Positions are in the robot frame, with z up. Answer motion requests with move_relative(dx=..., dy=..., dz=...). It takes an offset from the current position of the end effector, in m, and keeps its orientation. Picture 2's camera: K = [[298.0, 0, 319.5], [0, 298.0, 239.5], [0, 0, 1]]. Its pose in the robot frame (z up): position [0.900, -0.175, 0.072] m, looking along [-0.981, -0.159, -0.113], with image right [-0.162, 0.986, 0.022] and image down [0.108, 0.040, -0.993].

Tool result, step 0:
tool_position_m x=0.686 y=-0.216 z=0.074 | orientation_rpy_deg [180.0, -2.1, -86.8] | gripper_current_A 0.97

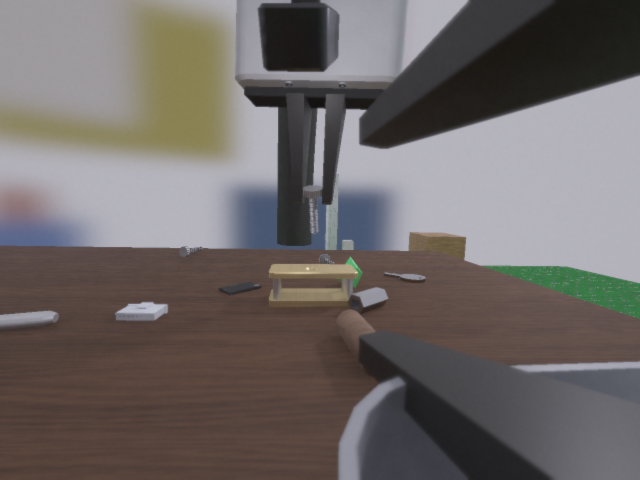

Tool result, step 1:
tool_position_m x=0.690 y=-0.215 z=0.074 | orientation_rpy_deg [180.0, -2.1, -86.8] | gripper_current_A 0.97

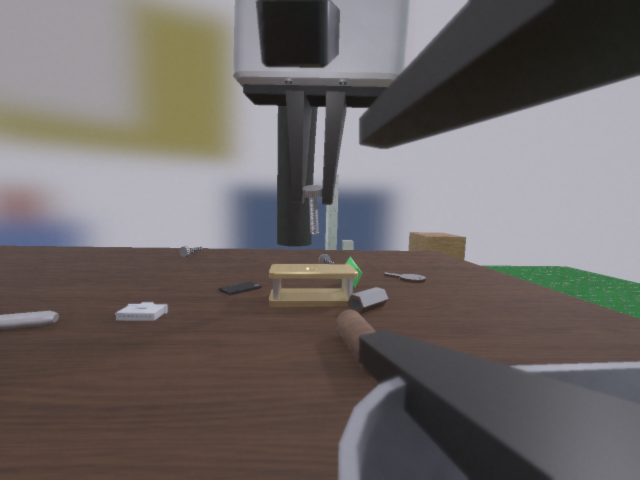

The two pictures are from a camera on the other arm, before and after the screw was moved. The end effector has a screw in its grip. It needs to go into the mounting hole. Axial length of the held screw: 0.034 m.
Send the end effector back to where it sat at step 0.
move_relative(dx=-0.004, dy=-0.001, dz=0.000)

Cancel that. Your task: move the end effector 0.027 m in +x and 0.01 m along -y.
move_relative(dx=0.027, dy=-0.010, dz=0.000)
